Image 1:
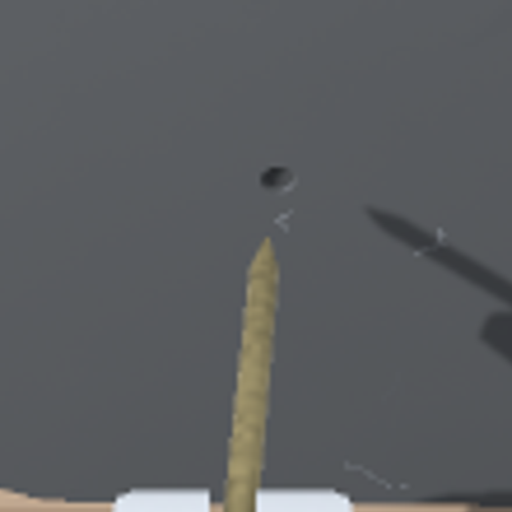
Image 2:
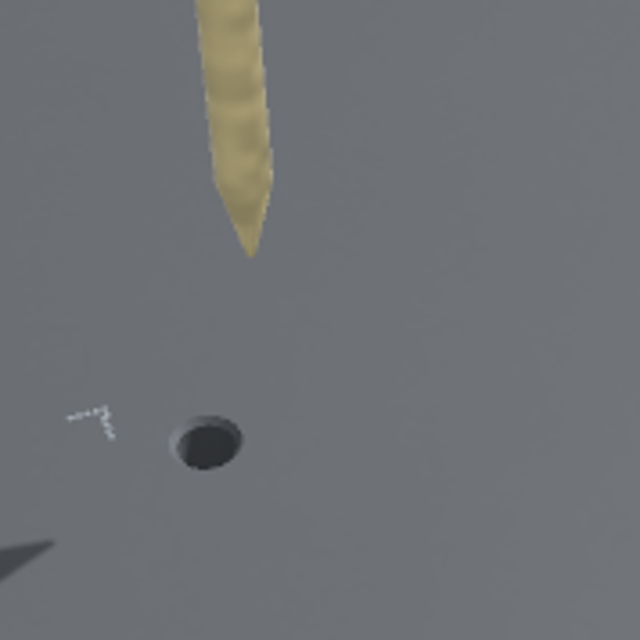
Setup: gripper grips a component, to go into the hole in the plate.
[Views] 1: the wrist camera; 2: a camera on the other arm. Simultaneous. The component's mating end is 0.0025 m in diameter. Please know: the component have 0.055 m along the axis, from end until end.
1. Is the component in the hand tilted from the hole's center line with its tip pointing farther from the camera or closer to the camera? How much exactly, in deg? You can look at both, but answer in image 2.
closer, 5°
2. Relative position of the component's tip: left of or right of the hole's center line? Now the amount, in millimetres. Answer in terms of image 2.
right, 3.4 mm
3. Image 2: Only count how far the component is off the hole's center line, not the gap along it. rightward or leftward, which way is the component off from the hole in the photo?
rightward
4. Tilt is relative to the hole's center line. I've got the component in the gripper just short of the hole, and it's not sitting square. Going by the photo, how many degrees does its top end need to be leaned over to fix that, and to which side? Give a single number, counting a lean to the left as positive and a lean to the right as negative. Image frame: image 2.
2°
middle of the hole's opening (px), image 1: (278, 180)
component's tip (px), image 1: (267, 238)
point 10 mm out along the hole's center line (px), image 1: (281, 254)
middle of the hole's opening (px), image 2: (205, 442)
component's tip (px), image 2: (251, 254)
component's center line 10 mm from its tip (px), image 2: (230, 47)
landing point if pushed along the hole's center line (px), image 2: (278, 441)
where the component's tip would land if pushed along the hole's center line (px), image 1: (265, 155)
